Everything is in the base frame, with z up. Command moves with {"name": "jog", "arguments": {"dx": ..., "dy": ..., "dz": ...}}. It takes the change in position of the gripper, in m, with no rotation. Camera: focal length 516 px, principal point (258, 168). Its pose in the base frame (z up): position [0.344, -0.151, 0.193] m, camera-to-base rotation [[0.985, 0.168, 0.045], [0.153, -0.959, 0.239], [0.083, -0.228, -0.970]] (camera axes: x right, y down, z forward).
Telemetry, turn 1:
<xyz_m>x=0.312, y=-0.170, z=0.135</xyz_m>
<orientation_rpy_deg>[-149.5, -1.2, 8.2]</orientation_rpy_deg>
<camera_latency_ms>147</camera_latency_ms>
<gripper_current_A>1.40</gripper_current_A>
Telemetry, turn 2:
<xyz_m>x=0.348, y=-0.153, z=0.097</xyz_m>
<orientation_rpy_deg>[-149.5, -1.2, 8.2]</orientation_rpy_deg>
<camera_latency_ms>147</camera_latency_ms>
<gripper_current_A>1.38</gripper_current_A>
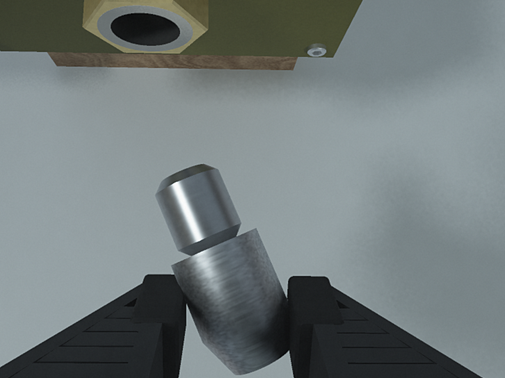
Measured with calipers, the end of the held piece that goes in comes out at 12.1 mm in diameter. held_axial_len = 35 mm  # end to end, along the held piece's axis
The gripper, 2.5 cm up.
{"name": "jog", "arguments": {"dx": 0.000, "dy": 0.000, "dz": 0.025}}
